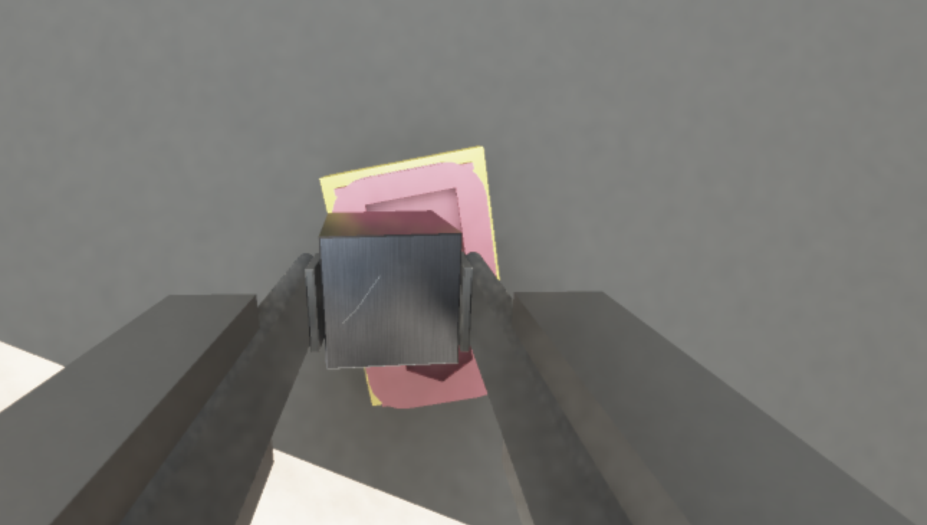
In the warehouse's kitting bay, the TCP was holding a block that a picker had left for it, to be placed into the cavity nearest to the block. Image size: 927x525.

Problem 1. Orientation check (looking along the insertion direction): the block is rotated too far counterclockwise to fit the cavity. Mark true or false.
False

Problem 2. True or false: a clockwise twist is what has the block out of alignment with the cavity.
True

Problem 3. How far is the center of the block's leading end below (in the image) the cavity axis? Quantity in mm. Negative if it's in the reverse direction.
2.1

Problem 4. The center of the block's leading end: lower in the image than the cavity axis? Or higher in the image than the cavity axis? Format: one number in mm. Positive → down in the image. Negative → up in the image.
2.1

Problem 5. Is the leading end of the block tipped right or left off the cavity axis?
left

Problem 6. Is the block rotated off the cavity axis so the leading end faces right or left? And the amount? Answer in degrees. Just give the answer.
left, 5°
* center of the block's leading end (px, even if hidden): [381, 261]
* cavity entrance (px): [417, 240]
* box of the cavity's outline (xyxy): [364, 187, 468, 290]
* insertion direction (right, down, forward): [0.01, -0.31, 0.95]

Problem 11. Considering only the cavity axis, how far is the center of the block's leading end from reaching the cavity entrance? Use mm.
Hard to tell from nearly end-on: roughly 25 to 46 mm. A look from the side would help.
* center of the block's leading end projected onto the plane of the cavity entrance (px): [383, 245]
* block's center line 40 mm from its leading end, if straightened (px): [377, 296]
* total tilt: 5°
